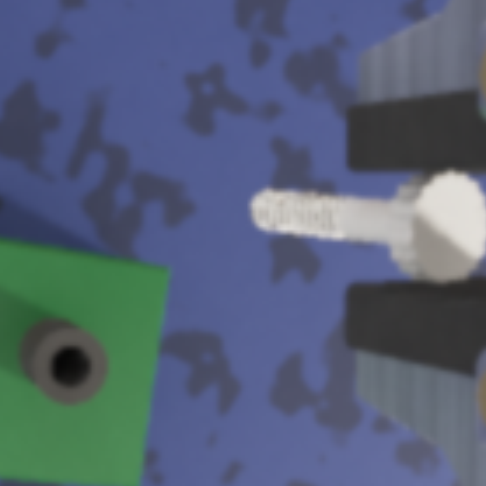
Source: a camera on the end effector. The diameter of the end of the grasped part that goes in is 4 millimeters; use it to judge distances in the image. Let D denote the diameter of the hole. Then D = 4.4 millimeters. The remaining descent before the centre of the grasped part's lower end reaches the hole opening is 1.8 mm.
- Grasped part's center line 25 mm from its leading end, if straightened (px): [382, 212]
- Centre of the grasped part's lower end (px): [265, 209]
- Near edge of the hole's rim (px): [50, 361]
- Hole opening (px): [70, 366]
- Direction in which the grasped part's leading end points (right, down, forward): [-0.65, -0.08, 0.75]
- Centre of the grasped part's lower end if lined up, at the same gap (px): [74, 369]
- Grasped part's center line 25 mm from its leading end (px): [430, 226]
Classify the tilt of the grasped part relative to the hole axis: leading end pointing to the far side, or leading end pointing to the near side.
Near side
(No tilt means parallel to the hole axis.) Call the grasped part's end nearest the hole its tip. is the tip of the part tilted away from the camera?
no
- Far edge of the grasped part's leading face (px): [280, 214]
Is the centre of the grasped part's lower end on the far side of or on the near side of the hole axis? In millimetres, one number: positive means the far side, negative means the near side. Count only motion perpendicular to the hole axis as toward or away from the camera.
15.8
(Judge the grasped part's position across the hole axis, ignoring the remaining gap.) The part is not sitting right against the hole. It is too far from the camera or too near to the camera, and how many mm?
Too far from the camera, by 15.8 mm.
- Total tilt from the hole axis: 12°
